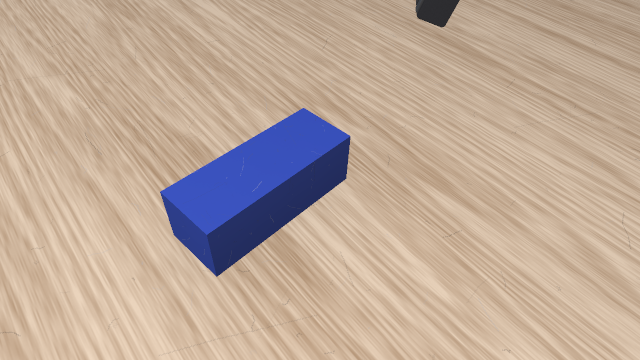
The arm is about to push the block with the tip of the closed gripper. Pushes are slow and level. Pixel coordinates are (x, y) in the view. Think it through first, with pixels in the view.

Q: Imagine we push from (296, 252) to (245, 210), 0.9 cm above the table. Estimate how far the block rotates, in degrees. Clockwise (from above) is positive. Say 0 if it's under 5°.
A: Center of mass: (264, 184)
Looking along the push, its line passes 1.3 cm left of the center of mass.
Pushing on the left turns it clockwise.
Answer: 25
